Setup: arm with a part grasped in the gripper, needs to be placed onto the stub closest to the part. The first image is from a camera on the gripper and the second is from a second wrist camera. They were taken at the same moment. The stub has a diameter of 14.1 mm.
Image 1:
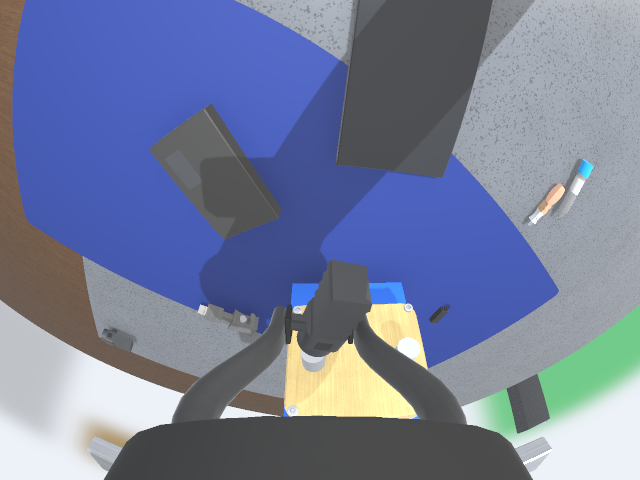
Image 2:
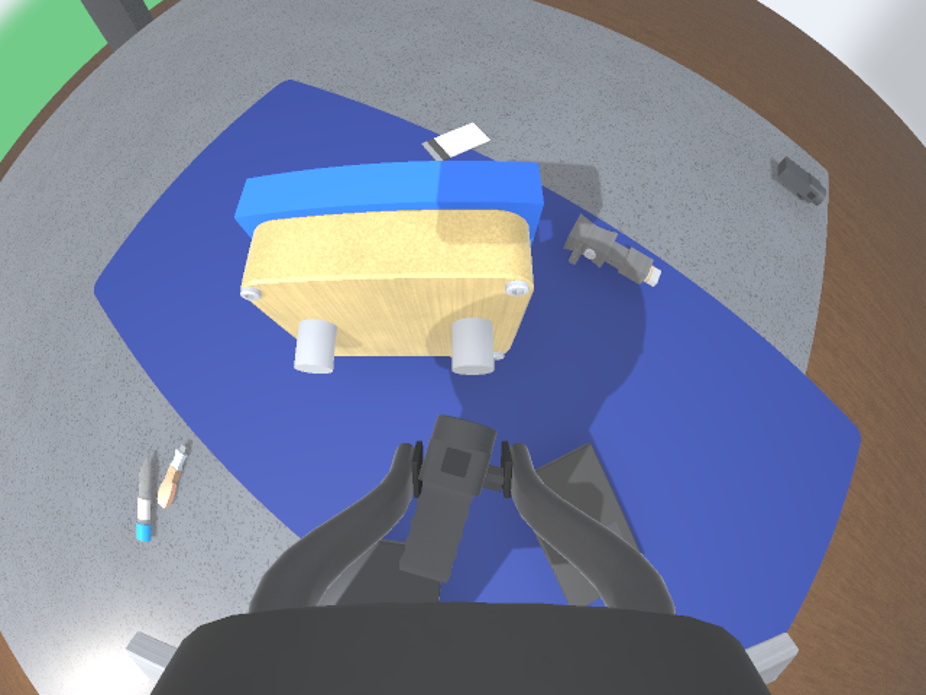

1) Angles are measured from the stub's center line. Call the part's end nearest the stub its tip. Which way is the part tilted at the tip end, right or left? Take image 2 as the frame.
Right
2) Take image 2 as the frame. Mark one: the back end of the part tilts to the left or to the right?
left
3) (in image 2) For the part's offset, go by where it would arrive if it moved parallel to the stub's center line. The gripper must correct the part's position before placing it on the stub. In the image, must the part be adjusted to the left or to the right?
To the right
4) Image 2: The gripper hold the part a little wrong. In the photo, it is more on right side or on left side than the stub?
Left side
